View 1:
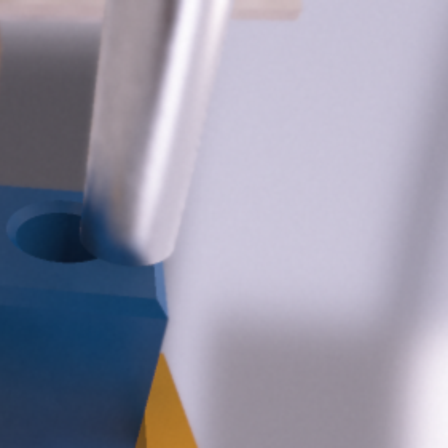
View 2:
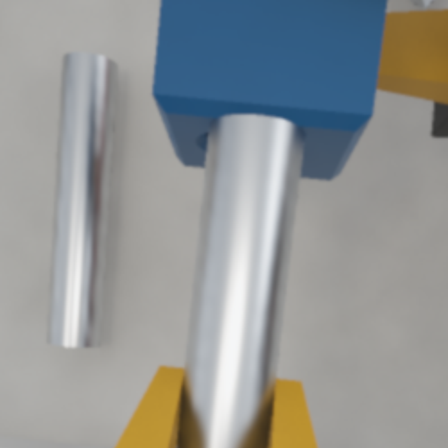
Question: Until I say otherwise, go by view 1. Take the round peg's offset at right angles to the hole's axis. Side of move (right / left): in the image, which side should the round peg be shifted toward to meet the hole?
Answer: Left
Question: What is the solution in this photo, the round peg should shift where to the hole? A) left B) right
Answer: A
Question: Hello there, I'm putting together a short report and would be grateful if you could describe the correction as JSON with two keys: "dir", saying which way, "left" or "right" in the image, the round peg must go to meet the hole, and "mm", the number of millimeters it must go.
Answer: {"dir": "left", "mm": 12.9}
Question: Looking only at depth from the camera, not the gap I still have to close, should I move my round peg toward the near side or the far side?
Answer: Toward the far side.
